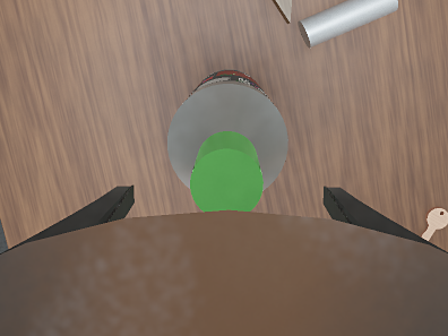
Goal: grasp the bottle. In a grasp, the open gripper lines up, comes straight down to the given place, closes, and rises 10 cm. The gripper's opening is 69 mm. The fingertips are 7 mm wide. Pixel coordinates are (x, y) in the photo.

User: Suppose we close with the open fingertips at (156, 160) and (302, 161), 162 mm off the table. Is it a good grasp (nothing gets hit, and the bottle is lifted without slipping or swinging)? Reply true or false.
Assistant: true
